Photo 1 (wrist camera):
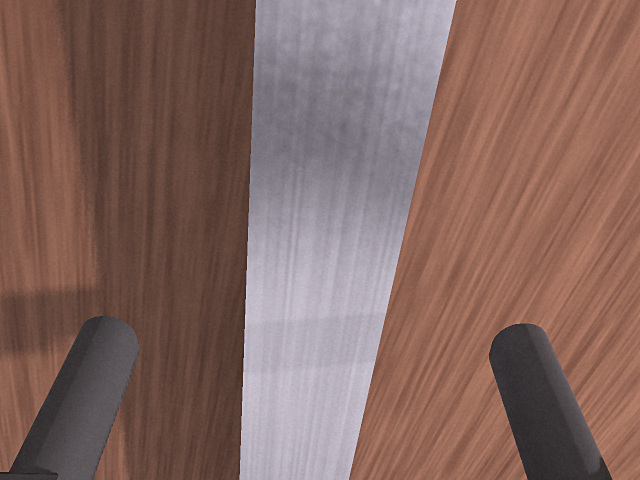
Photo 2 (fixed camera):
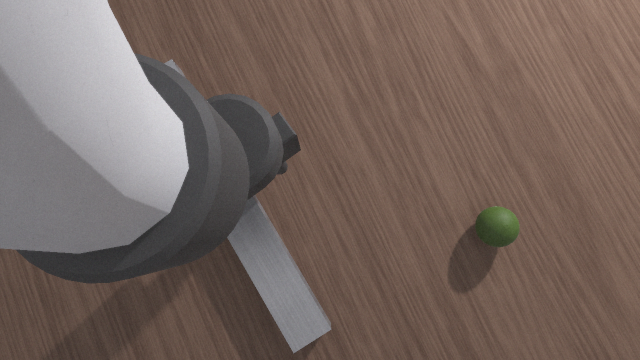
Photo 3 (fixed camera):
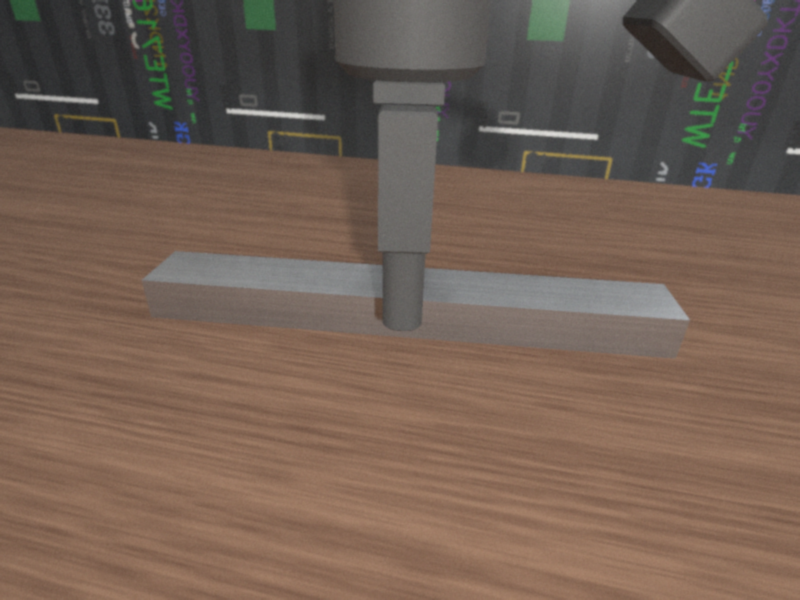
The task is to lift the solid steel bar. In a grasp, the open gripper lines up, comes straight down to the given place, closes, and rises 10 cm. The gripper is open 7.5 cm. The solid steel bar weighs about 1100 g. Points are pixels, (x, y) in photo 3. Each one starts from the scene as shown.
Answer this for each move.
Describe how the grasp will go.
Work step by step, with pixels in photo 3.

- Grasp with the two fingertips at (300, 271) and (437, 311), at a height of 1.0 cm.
Way in: a finger hits the solid steel bar at (457, 303).
Answer: A finger hits the solid steel bar on the way in.

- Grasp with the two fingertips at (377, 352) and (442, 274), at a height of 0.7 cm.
Way in: clear.
The fingers overlap it by 1.2 cm from their tips.
They meet a corner or a slope.
That's too steep for friction to hold.
Answer: It slips out of the fingers as they lift.

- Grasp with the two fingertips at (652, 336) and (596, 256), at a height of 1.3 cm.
Way in: clear.
The fingers overlap it by 0.6 cm from their tips.
Width at the pads: 3.0 cm
Once gripped, the pads press on it head-on.
Weight: about 1100 g
Center of mass: (406, 300), 10.1 cm horizontally from the middle of where it's gripped
That's more twist than the pads can resist.
Answer: It swings in the fingers, since they grip too far from its center of mass.

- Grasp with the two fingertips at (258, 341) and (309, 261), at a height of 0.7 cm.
Way in: clear.
The fingers overlap it by 1.2 cm from their tips.
Width at the pads: 3.0 cm
Once gripped, the pads press on it head-on.
Weight: about 1100 g
Center of mass: (406, 300), 5.6 cm horizontally from the middle of where it's gripped
That's more twist than the pads can resist.
Answer: It swings in the fingers, since they grip too far from its center of mass.

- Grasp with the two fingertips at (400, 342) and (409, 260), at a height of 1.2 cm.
Way in: clear.
The fingers overlap it by 0.8 cm from their tips.
Width at the pads: 3.0 cm
Once gripped, the pads press on it head-on.
Weight: about 1100 g
Center of mass: (406, 300), 0.1 cm horizontally from the middle of where it's gripped
The pads can hold that.
Answer: It's held firmly, and lifts cleanly.

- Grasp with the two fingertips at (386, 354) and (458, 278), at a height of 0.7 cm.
Way in: clear.
The fingers overlap it by 1.3 cm from their tips.
They meet a corner or a slope.
That's too steep for friction to hold.
Answer: It slips out as the fingers close.

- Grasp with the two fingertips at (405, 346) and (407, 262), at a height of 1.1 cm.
Way in: clear.
The fingers overlap it by 0.8 cm from their tips.
Width at the pads: 3.0 cm
Once gripped, the pads press on it about 5° from head-on.
Weight: about 1100 g
Center of mass: (406, 300), 0.0 cm horizontally from the middle of where it's gripped
The pads can hold that.
Answer: It's held firmly, and lifts cleanly.

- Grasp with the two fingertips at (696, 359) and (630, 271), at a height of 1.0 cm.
Way in: clear.
The fingers overlap it by 0.9 cm from their tips.
Width at the pads: 3.0 cm
Once gripped, the pads press on it head-on.
Weight: about 1100 g
Center of mass: (406, 300), 11.4 cm horizontally from the middle of where it's gripped
That's more twist than the pads can resist.
Answer: It swings in the fingers, since they grip too far from its center of mass.
